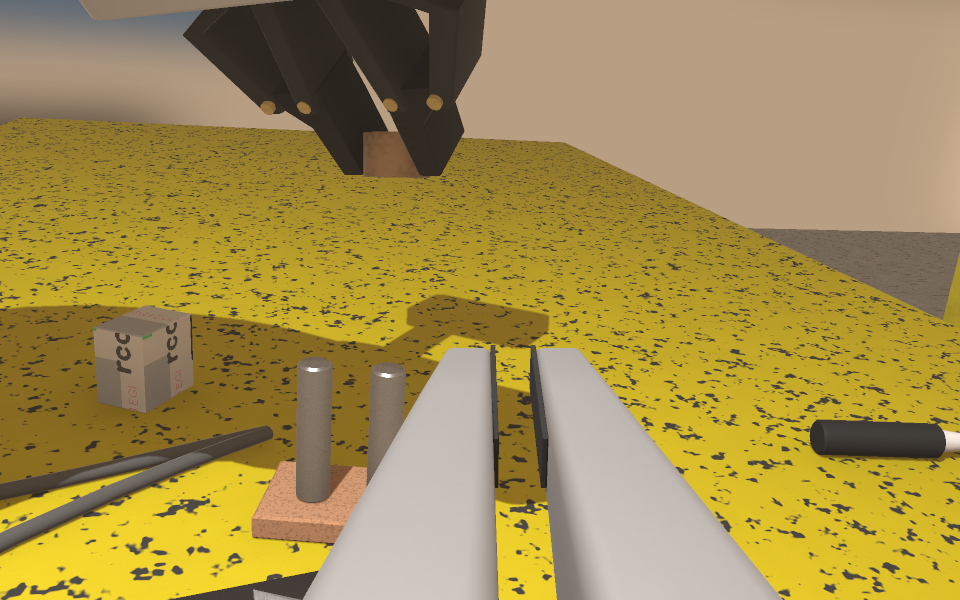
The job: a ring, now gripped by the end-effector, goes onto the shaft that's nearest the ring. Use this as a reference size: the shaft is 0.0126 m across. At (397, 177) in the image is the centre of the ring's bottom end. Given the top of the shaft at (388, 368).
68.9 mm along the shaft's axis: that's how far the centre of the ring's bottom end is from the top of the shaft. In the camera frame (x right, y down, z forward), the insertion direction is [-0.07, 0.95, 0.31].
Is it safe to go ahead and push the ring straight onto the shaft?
Not yet. Swing the ring's back end 2° to the right and 11° nearer to the camera, pivoting on its bottom. Then slide it straight on.
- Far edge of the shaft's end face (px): (388, 362)
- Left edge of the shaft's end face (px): (373, 367)
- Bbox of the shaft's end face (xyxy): [373, 362, 403, 373]
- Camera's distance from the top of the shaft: 31.2 cm
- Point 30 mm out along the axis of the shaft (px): (392, 288)
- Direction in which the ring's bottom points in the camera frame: [-0.02, 0.99, 0.13]
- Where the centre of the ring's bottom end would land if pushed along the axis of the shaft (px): (388, 368)
